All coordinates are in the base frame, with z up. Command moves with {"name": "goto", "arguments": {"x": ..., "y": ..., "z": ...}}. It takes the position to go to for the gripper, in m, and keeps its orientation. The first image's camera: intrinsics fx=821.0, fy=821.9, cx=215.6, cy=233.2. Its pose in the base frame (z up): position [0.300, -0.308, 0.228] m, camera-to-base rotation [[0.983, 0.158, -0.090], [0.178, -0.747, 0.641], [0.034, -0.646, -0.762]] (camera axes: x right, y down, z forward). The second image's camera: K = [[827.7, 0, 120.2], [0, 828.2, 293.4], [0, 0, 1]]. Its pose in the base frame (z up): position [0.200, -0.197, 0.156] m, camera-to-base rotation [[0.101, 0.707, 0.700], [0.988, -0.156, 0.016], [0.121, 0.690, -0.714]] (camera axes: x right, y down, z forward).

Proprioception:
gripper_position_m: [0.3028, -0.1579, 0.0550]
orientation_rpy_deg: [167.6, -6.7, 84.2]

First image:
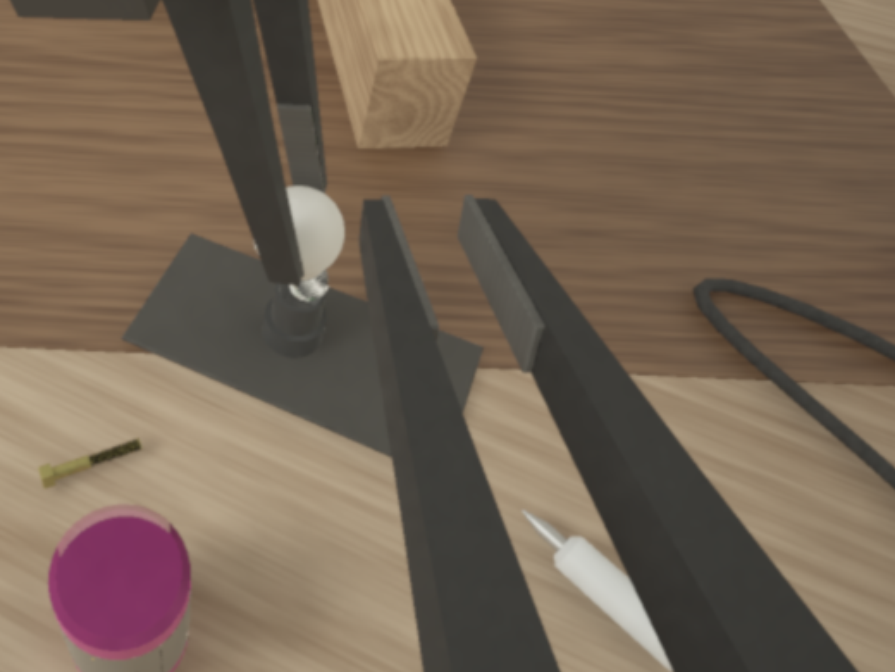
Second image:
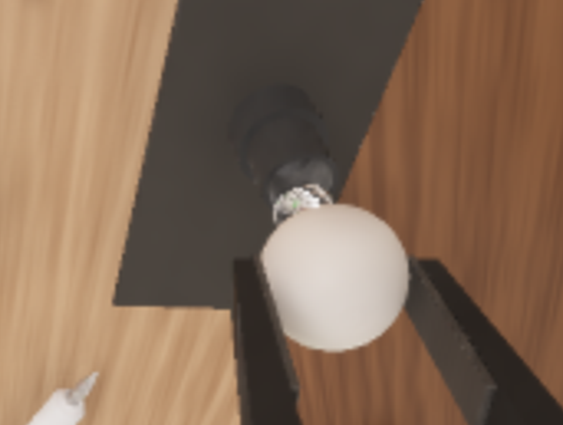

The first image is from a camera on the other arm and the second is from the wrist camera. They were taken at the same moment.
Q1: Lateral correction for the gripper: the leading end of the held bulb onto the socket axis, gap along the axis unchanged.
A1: {"name": "goto", "arguments": {"x": 0.3005, "y": -0.1570, "z": 0.0550}}
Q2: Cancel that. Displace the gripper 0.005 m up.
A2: {"name": "goto", "arguments": {"x": 0.3028, "y": -0.1579, "z": 0.0600}}
